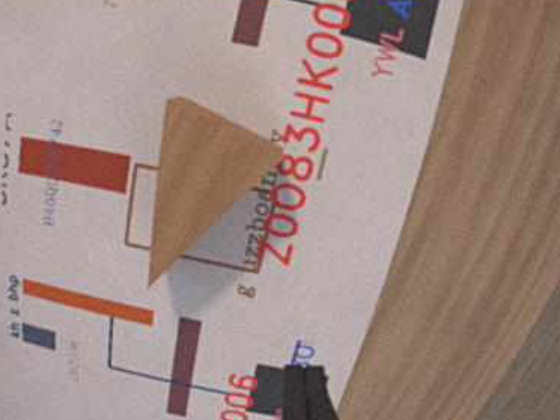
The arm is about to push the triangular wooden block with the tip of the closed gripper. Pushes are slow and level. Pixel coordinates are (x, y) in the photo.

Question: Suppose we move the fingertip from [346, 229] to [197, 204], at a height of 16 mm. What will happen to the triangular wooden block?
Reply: It slides, and turns clockwise by about 20° (seen from above).
